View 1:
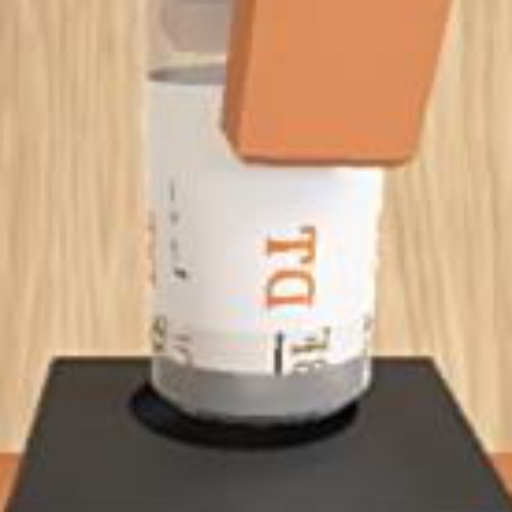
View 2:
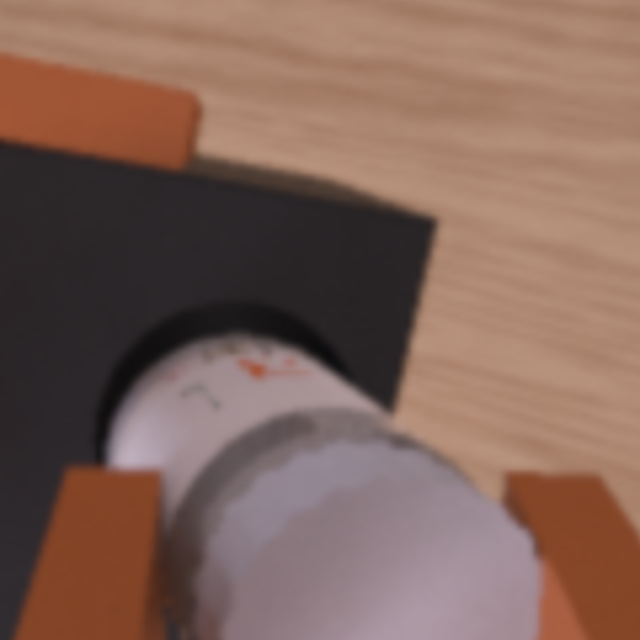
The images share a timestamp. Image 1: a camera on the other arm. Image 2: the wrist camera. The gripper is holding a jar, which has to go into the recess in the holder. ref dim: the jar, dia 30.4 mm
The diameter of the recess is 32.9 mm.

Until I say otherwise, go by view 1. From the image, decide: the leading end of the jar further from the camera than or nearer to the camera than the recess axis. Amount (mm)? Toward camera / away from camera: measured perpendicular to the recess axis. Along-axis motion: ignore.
0.3 mm further

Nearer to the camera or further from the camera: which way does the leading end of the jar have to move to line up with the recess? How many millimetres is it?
0.3 mm nearer

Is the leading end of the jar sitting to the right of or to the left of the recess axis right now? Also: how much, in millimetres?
2.3 mm right

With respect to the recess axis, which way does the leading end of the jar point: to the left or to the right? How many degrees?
1 deg right

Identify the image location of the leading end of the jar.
[259, 388]

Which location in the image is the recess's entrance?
[242, 403]

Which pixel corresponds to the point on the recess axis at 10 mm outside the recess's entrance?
[244, 336]

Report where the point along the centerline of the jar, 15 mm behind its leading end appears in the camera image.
[260, 284]

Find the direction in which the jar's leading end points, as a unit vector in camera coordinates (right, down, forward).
[0.03, 0.88, 0.47]

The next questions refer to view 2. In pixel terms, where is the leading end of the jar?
[230, 457]

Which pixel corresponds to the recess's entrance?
[229, 435]

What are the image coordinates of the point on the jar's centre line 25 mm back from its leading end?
[279, 514]

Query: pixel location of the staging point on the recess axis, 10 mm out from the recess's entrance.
[245, 456]

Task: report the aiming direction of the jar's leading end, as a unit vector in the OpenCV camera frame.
[-0.21, -0.30, 0.93]

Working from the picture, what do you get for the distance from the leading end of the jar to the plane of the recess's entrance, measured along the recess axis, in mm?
2.2

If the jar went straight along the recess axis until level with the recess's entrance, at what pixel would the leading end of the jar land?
[227, 453]

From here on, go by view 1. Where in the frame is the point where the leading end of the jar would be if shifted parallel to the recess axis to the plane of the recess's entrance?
[258, 402]
